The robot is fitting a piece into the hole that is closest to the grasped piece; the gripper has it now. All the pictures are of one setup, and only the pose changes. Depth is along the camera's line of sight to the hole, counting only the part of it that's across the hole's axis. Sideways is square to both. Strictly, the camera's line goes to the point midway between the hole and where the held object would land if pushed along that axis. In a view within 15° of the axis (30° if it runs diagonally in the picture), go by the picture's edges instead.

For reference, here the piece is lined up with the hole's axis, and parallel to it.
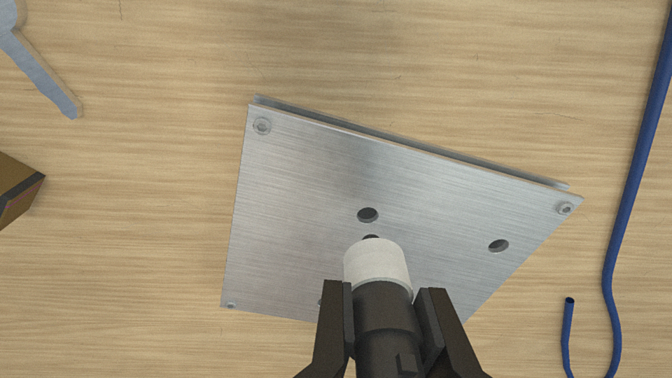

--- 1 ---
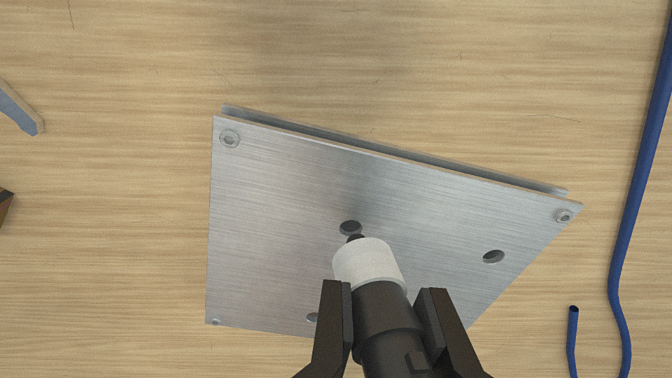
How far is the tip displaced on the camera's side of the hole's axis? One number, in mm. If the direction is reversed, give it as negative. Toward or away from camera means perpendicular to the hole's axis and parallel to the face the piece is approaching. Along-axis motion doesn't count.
-0.2
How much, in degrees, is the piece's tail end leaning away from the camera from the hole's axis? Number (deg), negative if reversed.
2
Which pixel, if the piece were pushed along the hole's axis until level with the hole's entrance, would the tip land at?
[354, 229]

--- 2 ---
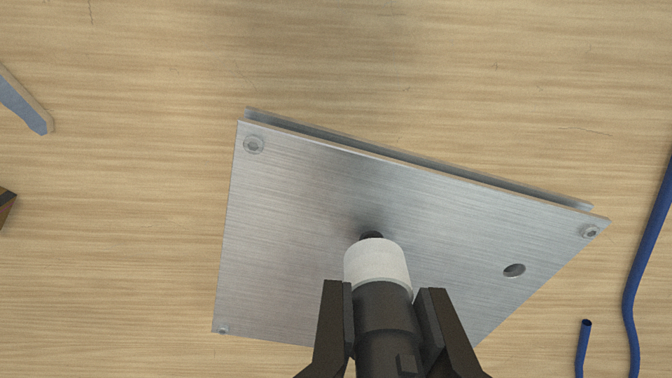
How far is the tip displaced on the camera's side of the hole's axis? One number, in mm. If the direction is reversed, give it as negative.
-0.1
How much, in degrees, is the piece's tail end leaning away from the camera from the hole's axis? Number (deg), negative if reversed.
0
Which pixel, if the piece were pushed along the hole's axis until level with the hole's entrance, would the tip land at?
[370, 239]

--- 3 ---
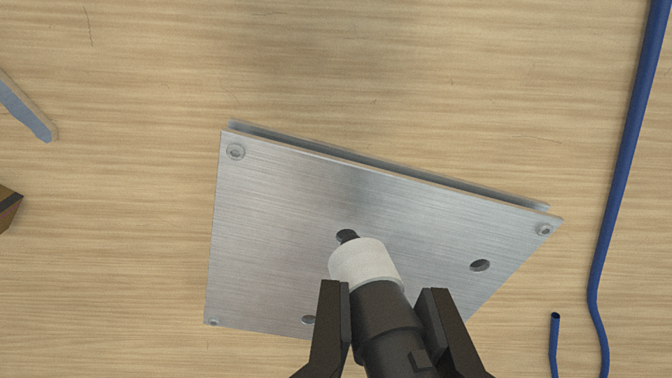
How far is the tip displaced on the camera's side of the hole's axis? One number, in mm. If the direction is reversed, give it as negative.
7.2
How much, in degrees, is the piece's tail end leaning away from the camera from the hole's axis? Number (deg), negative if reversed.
2
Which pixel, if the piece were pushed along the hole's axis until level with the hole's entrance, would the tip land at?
[348, 222]

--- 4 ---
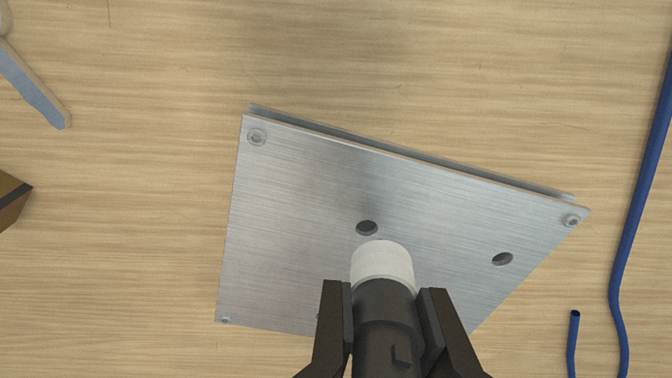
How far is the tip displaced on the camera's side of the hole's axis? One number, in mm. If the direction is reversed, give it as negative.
-2.3
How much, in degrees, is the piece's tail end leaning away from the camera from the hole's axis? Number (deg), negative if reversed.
-6
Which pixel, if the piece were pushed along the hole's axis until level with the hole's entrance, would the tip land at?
[377, 231]

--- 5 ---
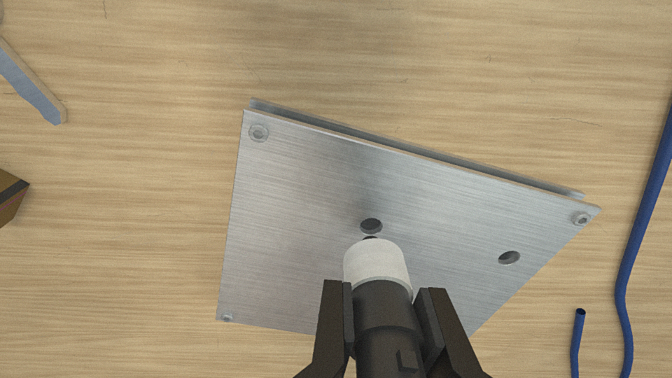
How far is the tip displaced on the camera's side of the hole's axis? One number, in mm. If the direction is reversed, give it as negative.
-1.9
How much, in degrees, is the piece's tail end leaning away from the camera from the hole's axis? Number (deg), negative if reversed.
-2
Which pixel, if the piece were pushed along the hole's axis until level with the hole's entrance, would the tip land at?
[368, 230]

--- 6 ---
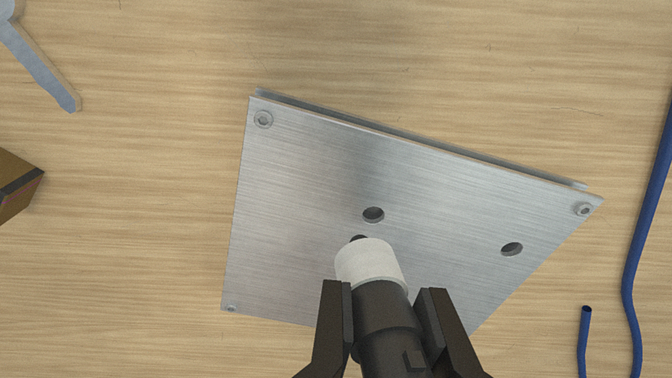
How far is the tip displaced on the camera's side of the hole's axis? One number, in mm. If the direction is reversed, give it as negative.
-2.9
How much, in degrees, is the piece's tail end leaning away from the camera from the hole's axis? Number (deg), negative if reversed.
2
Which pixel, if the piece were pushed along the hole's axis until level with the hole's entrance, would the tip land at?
[357, 223]

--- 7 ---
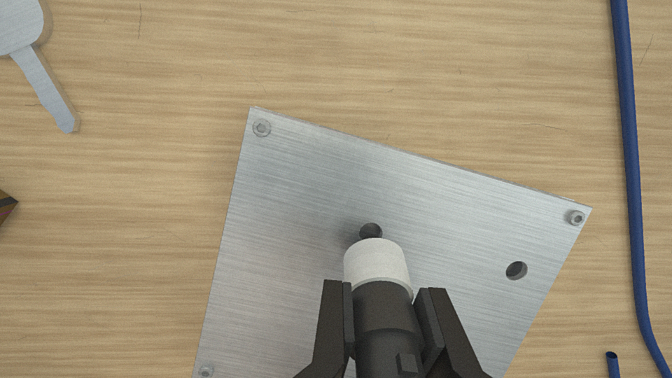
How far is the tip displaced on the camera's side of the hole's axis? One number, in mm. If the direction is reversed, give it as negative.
-1.6
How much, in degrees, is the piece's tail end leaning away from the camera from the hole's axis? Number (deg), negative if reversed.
18
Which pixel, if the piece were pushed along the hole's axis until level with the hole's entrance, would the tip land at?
[370, 238]
